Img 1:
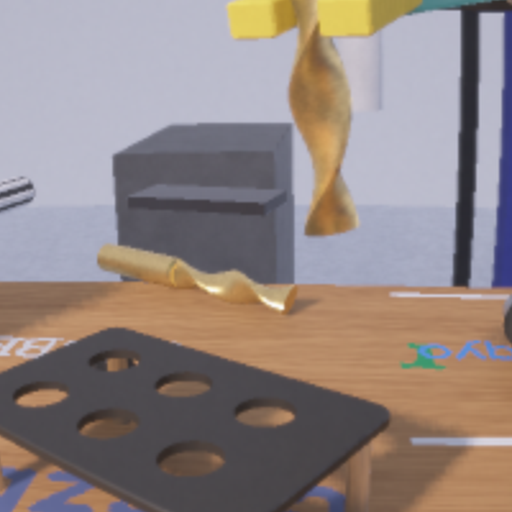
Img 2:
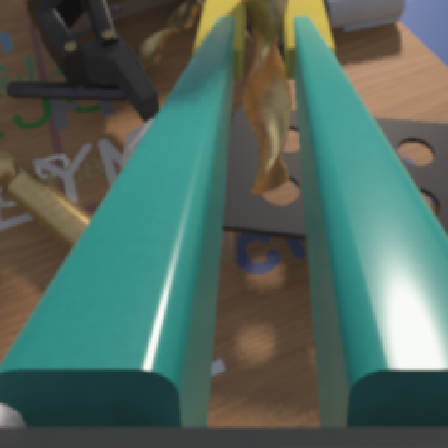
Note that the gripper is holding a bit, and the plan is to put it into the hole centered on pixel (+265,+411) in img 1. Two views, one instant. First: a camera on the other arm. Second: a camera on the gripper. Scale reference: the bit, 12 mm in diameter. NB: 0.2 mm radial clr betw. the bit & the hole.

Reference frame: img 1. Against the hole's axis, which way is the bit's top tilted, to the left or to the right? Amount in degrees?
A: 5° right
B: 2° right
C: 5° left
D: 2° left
C
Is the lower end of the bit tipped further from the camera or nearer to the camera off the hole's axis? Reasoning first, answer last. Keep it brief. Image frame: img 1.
If it were straight, the bit would be seen about 76° from end-on
It's seen about 62° from end-on
Its top leans 76 - 62 = 14° nearer to the camera, so its lower end points further from the camera
Answer: further
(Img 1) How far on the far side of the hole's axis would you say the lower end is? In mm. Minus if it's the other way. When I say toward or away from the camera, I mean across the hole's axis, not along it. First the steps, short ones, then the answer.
Img 1: lower end at x=332, y=228, hole at x=265, y=411
Img 2: lower end at x=270, y=183, hole at x=280, y=188
Let g be the gap along the axis, d the offset away from img 1's camera, and s the offset to the right in img 1
s ≈ 13.4 mm
In img 1 it looks 36.7 mm out along the axis: 0.88 g + 0.47 d - 0.02 s = 36.7
In img 2 it looks 1.3 mm out along the axis: 0.62 g - 0.69 d - 0.37 s = 1.3
Solving: g = 31.7 mm, d = 19.4 mm
Answer: 19.4
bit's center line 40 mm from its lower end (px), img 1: x=313, y=37
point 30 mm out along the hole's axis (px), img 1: x=262, y=263
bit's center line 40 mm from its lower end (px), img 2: x=265, y=39
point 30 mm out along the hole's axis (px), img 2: x=281, y=121
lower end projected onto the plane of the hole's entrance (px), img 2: x=270, y=255
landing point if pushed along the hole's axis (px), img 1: x=330, y=369
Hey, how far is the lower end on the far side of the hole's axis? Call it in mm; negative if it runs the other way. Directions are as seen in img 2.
-23.6
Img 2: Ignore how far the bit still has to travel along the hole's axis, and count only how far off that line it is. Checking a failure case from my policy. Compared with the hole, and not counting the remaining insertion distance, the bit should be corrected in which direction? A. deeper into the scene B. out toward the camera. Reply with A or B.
A
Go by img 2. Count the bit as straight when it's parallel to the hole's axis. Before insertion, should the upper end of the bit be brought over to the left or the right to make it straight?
right
